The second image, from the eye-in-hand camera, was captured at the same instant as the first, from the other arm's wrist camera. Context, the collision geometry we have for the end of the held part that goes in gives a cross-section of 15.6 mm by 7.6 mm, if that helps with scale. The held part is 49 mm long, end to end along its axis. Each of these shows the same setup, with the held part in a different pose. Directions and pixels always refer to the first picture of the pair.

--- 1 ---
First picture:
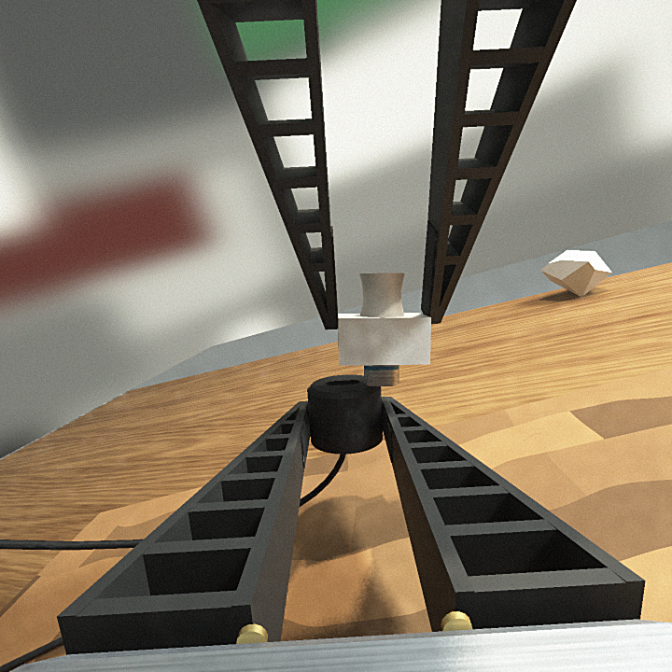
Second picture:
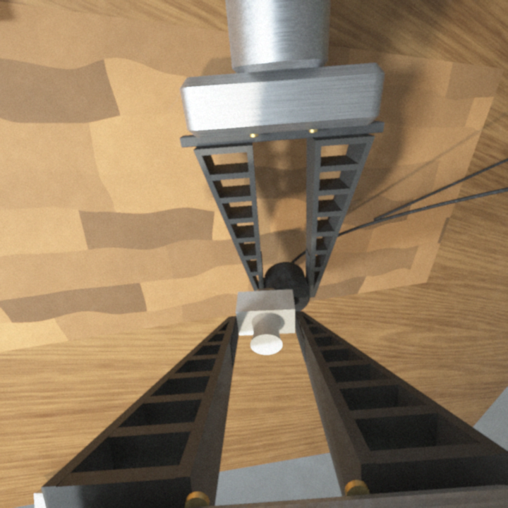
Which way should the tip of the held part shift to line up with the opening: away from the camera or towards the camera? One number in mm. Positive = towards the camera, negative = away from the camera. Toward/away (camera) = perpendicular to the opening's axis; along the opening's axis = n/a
-12.0

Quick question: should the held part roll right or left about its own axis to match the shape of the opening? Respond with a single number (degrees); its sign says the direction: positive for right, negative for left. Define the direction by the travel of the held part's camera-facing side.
0

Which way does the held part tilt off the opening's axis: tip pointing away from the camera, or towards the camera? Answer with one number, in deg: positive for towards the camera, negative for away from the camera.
0

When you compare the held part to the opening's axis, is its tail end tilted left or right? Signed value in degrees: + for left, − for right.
-3
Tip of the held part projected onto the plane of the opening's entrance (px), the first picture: (381, 387)

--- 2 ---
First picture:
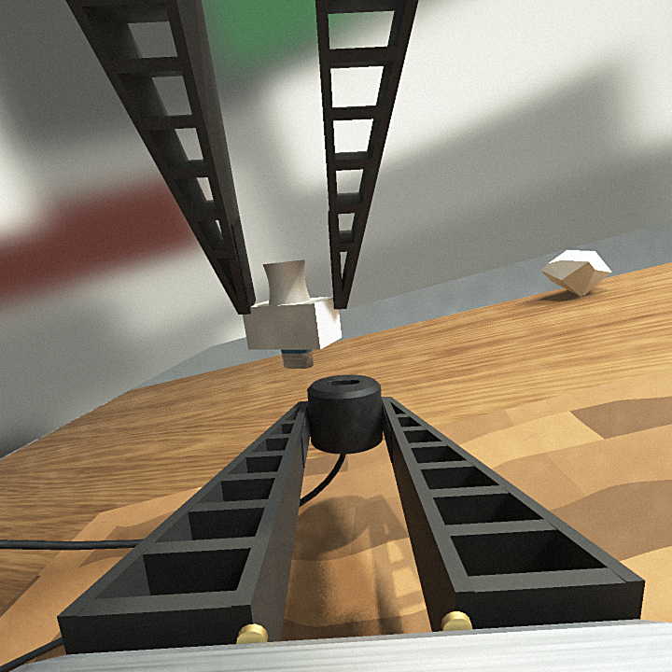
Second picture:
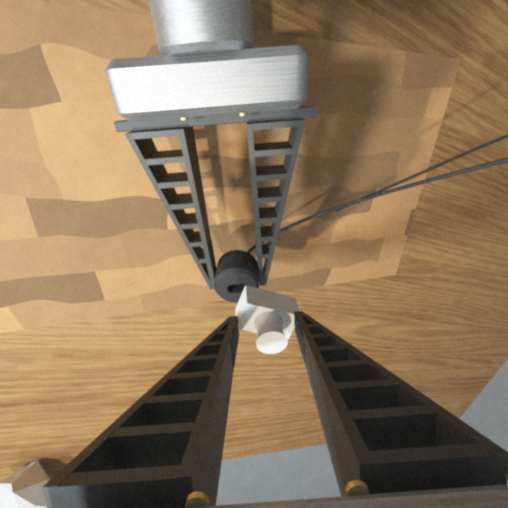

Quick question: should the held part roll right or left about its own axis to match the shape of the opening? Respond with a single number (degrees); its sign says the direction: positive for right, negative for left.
25

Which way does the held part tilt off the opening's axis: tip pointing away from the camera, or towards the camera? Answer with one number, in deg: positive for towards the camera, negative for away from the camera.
-3

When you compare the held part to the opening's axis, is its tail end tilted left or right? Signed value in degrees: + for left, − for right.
3
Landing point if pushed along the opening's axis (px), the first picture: (300, 385)
